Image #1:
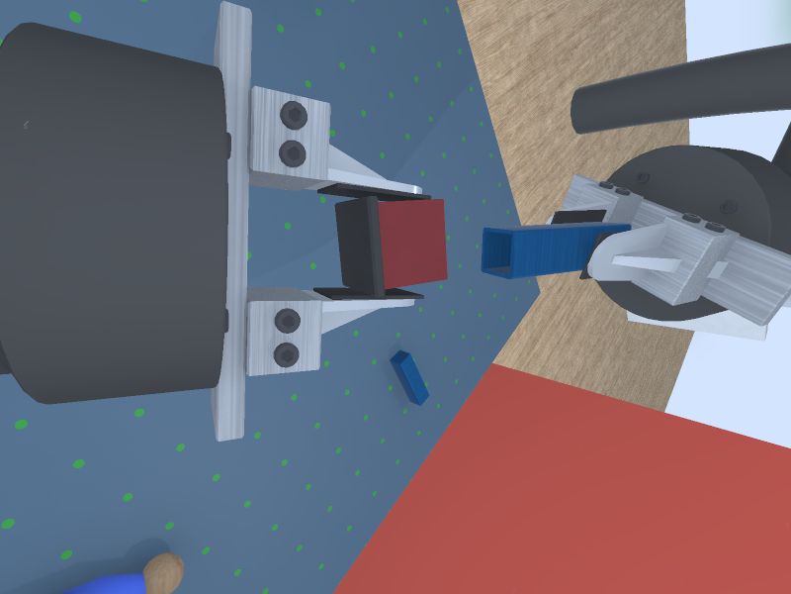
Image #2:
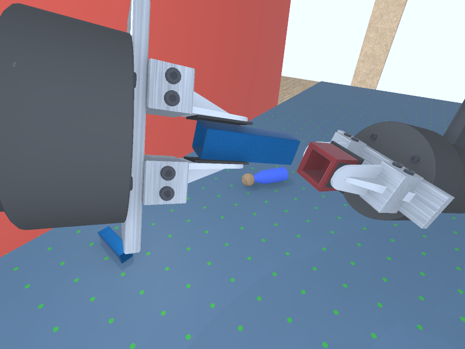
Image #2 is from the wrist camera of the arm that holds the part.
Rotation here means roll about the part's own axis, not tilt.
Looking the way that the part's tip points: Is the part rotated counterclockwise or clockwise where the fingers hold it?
clockwise
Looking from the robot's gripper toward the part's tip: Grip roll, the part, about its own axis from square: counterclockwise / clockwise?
clockwise
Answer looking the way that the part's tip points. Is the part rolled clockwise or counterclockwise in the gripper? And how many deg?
19.3° clockwise
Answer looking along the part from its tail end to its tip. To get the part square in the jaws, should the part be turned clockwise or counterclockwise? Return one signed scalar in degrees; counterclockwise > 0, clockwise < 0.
19.3
